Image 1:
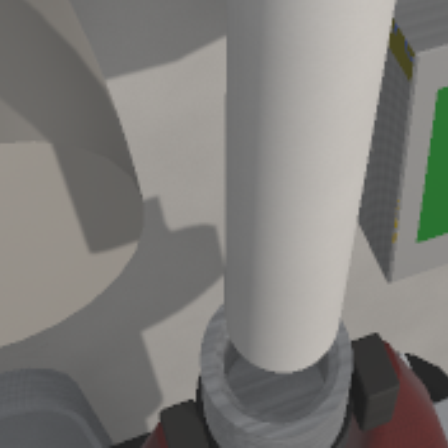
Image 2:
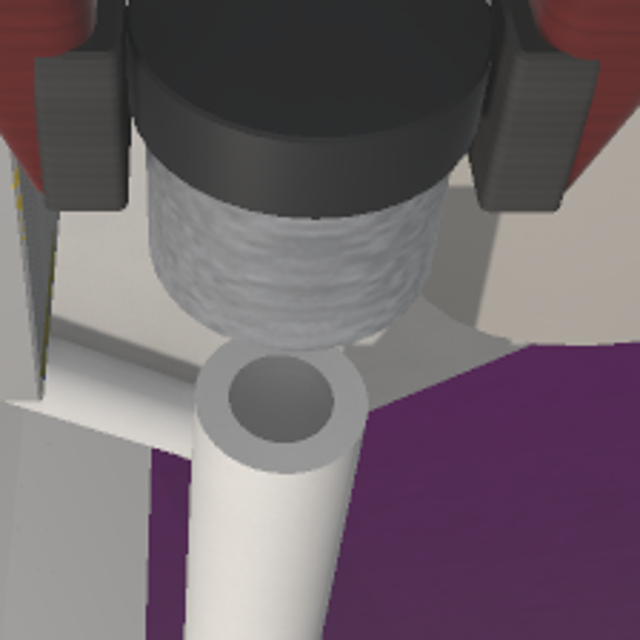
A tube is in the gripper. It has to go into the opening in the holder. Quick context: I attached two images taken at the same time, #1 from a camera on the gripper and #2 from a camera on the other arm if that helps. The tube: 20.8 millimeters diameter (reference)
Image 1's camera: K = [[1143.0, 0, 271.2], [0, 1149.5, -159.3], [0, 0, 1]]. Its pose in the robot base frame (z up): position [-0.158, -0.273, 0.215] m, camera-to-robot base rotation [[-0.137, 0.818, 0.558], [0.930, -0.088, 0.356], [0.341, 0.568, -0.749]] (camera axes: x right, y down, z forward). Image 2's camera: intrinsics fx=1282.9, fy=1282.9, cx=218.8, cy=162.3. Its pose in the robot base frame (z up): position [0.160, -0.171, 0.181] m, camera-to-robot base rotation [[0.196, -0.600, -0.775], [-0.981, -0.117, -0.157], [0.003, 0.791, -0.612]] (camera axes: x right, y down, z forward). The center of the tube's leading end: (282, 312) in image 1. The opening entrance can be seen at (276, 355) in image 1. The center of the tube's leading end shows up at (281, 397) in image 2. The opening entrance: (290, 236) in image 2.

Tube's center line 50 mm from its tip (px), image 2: (257, 595)
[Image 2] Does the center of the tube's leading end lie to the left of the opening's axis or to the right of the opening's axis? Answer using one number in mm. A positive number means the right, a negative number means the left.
1
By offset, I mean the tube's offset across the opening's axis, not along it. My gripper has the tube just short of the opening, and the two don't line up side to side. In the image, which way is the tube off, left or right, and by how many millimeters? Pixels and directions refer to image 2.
Right, 1 mm
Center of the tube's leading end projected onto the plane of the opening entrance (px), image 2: (294, 255)
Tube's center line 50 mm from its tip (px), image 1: (294, 169)
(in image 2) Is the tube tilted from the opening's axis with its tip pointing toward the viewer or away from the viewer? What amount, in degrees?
0°
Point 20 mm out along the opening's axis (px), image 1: (278, 312)
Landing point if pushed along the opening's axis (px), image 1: (279, 369)
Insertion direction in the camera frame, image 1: [-0.01, 0.71, 0.70]
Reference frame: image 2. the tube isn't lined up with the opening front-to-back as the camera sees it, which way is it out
forward, toward the camera
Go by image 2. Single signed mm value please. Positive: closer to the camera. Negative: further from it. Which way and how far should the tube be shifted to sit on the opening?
-3
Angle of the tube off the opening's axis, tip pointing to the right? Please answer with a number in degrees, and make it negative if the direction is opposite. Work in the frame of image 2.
1
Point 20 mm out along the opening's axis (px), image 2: (280, 349)
